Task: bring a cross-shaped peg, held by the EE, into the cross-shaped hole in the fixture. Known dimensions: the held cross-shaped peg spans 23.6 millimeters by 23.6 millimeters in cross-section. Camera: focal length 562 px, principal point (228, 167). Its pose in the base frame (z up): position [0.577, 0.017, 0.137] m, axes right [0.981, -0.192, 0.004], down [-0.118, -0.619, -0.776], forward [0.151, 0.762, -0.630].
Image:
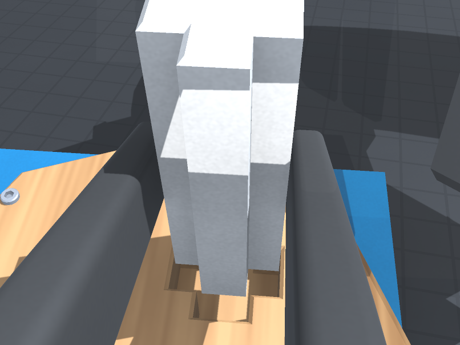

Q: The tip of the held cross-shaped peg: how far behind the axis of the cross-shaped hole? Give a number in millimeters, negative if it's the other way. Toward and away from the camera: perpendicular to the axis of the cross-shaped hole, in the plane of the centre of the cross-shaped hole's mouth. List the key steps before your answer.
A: Tip at (228, 251), cross-shaped hole at (225, 267)
Gap along the axis ≈ 8.9 mm
Pushed straight in, it lands at (229, 270)
Its miss has a component of 3.0 px toward the viewer
Scale that way ≈ 3.57 px/mm
Offset = 3.0 / 3.57 = 0.8 mm
Answer: -0.8

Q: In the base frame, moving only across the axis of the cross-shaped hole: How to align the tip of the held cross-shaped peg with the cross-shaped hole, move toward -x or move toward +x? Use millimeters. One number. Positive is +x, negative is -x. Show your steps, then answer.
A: Move to the right ≈ -0.8 mm, along [0.99, -0.17, 0.02]
Move away from the viewer ≈ 0.8 mm, along [0.16, 0.97, 0.19]
x: -0.8 × 0.99 + 0.8 × 0.16 = -0.7 mm
Answer: -0.7

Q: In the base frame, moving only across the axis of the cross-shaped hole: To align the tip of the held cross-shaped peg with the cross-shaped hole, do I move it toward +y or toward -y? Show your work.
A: Move to the right ≈ -0.8 mm, along [0.99, -0.17, 0.02]
Move away from the viewer ≈ 0.8 mm, along [0.16, 0.97, 0.19]
y: -0.8 × -0.17 + 0.8 × 0.97 = 0.9 mm
Answer: +y

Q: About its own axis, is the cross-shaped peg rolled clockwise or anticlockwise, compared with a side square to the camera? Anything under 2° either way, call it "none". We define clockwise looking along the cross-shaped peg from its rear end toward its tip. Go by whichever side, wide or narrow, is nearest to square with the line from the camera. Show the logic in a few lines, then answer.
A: Across its tip, its midline runs from (183, 247) to (274, 254)
Square to the camera, that would run from (182, 252) to (274, 249)
So it's rolled about 7° clockwise
Answer: Clockwise

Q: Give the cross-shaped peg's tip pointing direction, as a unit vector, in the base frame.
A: [0.06, 0.19, -0.98]

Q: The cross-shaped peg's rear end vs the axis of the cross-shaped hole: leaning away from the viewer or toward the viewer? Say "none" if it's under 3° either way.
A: none

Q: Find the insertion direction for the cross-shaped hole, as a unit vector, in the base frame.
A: [0.05, 0.19, -0.98]
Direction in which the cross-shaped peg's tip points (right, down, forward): [0.02, 0.64, 0.77]
